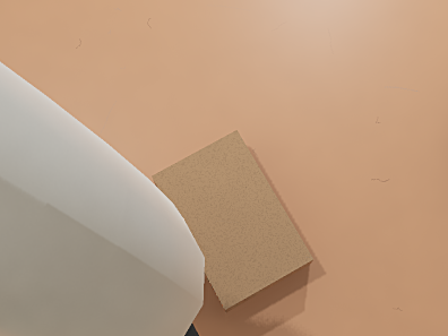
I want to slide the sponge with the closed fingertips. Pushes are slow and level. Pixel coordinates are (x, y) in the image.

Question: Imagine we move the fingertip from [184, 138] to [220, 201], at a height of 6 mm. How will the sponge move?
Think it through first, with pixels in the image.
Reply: In the image, it goes mostly down.
The center of mass is at [231, 221].
The push's line passes through the center of mass.
Pushing down, through the center of mass, slides it with almost no turn.
Answer: It slides along with almost no turn.
